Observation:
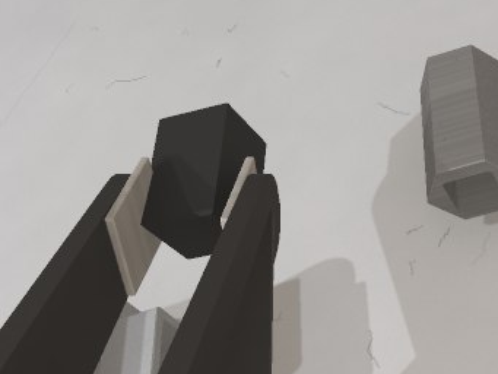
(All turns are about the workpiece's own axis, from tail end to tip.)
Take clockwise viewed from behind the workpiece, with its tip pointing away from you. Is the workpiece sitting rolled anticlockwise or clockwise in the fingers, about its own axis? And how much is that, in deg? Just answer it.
anticlockwise, 17 deg

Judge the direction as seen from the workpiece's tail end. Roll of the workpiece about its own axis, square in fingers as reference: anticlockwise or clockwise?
anticlockwise

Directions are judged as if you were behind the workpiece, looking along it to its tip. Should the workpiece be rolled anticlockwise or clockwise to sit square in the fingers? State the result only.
clockwise

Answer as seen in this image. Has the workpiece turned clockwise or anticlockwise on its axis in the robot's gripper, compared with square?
anticlockwise
